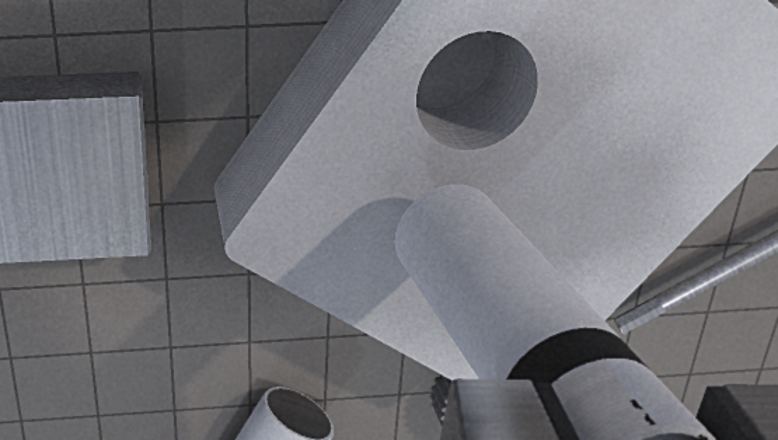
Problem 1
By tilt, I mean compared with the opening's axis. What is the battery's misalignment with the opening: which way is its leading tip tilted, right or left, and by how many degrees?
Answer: Left, 5 degrees
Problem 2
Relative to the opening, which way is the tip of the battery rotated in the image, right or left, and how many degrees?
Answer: Left, 5 degrees
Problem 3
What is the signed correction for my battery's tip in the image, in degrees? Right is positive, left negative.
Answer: 5°
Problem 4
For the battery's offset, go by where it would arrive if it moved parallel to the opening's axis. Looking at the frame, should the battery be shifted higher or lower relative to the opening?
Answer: Higher
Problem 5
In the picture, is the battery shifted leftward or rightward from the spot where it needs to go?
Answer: It's shifted leftward.
